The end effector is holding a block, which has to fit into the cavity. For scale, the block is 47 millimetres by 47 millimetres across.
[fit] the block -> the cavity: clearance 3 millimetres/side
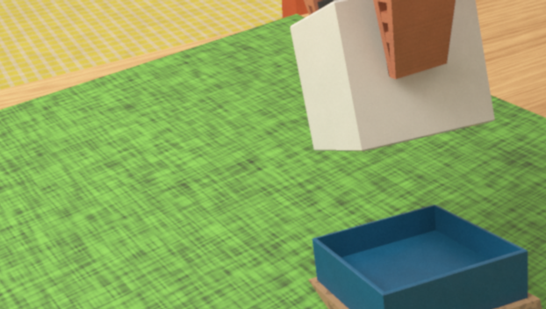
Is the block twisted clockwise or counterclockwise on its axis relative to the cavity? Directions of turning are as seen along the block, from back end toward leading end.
clockwise
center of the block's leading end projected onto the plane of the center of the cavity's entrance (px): [405, 239]

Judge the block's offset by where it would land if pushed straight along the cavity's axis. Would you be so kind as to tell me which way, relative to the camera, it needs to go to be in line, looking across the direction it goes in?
Toward the camera

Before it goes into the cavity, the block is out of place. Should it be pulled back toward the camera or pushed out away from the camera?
Pulled back

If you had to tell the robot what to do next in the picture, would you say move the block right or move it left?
I'd say move it right.

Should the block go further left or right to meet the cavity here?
right
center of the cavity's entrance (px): [412, 243]
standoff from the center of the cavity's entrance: 39.5 mm
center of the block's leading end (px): [398, 137]
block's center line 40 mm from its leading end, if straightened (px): [389, 21]
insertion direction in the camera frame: [0.15, 0.92, 0.35]

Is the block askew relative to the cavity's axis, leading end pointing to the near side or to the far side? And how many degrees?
near side, 12 degrees

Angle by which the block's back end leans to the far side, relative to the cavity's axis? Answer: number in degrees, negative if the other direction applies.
12
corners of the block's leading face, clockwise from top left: [316, 150], [426, 125], [492, 121], [363, 151]

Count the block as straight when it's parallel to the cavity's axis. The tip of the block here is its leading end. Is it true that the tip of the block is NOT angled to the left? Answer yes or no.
yes
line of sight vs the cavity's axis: 65 degrees
